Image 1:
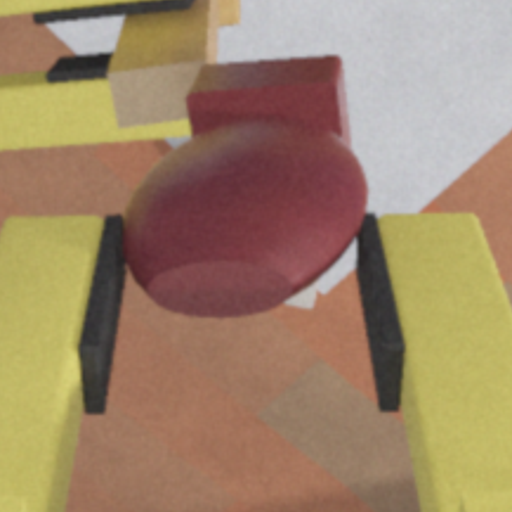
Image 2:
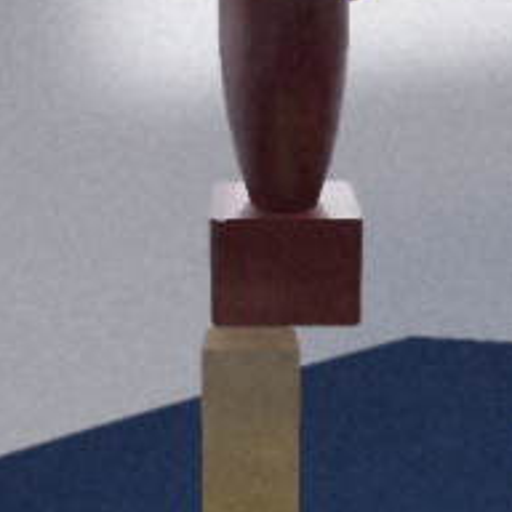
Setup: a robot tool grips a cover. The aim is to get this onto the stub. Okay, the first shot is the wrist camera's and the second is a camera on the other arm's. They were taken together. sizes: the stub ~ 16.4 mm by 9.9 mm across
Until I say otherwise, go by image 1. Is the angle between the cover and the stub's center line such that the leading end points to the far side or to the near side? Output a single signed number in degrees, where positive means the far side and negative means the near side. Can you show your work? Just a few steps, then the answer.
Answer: If it were straight, the cover would be seen about 22° from end-on
It's seen about 24° from end-on
Its back end leans 24 - 22 = 2° to the far side, so its leading end points to the near side
Answer: -2
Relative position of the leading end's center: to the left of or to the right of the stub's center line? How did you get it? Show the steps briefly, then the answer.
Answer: Leading end at (276, 107), stub at (161, 94)
Gap along the axis ≈ 2.0 mm
Pushed straight on, it lands at (276, 102)
Its miss has a component of 115.0 px right
Scale that way ≈ 6.07 px/mm
Offset = 115.0 / 6.07 = 18.9 mm
Answer: Right
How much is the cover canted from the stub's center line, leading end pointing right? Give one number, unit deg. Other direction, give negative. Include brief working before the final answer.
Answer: Leading end at (276, 107)
50 mm back along its center line: (227, 263)
If it were straight, that would be at (289, 261)
The difference has a component of 61.2 px left
At about 8.02 px/mm, that's 61.2 / 8.02 = 7.6 mm
Its back end leans asin(7.6 / 50) = 9° that way, so its leading end points right
Answer: 9
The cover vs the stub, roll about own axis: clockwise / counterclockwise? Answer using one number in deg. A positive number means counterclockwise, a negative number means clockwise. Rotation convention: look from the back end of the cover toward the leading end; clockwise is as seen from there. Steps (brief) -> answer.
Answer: Across its leading end, its midline runs from (206, 111) to (347, 102)
Matched to the stub, that would run from (206, 112) to (347, 102)
So it's rolled about 0°
Answer: 0
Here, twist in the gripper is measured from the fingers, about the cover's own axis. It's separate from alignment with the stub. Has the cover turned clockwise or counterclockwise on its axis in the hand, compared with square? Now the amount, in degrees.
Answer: Counterclockwise, 7 degrees
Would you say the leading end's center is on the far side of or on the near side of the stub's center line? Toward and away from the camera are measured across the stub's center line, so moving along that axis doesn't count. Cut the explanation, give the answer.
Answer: Far side
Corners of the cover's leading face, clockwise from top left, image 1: (199, 63), (342, 53), (352, 150), (214, 158)
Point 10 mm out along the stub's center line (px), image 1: (157, 118)
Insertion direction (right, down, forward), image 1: [0.01, -0.49, 0.87]
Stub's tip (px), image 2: (250, 337)
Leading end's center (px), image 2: (284, 299)
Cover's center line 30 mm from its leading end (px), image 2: (283, 52)
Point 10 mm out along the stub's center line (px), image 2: (250, 244)
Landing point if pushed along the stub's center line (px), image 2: (284, 315)
